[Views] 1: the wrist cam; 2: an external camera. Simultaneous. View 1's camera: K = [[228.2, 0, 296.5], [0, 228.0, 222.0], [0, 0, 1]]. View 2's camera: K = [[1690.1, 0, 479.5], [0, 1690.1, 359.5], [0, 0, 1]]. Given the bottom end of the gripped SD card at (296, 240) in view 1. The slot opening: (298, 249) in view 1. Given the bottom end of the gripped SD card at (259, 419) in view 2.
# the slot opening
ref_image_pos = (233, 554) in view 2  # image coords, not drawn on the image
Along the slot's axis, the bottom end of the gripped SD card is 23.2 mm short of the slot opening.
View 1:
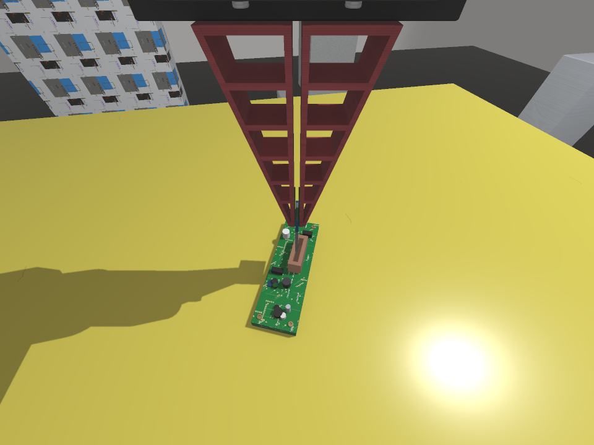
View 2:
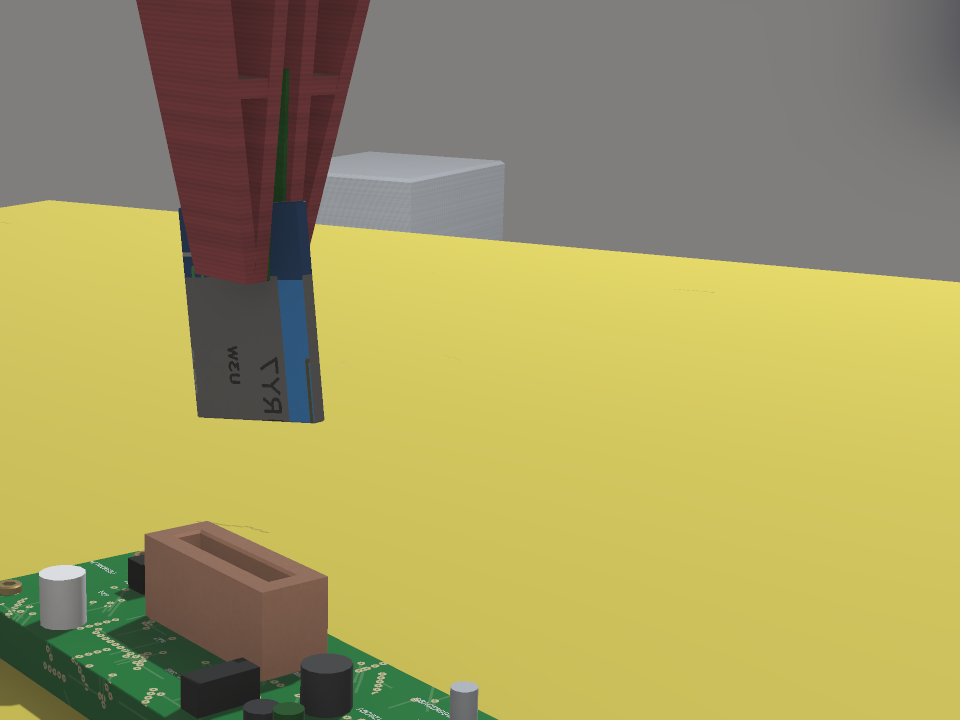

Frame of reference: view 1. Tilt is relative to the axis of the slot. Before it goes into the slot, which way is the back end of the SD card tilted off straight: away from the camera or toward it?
The back end is tilted 7.7° away from the camera.
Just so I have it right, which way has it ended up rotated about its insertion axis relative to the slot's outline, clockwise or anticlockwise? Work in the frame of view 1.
Anticlockwise
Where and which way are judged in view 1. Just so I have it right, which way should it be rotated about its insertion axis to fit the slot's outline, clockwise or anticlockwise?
Clockwise
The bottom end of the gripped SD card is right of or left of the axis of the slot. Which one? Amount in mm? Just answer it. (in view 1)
left, 2 mm
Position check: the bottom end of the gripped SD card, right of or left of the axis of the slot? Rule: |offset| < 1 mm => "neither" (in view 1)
left
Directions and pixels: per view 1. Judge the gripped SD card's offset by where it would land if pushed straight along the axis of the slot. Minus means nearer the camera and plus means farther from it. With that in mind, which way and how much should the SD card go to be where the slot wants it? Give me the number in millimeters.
+7 mm
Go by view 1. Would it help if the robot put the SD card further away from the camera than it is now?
Yes
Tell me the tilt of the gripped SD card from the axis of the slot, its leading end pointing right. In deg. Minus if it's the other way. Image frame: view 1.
-0.7
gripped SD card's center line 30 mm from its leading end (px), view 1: (297, 212)
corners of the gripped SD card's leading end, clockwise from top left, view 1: (295, 230), (297, 230), (297, 251), (295, 251)
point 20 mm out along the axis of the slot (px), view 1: (298, 235)
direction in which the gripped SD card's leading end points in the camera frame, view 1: [-0.02, 0.75, 0.66]
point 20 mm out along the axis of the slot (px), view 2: (232, 429)
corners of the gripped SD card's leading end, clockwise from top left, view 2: (197, 417), (207, 415), (324, 421), (314, 423)
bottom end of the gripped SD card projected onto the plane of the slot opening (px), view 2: (259, 567)
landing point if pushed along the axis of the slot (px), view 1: (296, 255)
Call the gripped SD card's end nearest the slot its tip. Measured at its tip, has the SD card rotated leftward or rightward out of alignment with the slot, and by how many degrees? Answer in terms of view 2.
Rightward, 5.0°
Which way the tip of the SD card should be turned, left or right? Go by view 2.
It should be turned to the left.
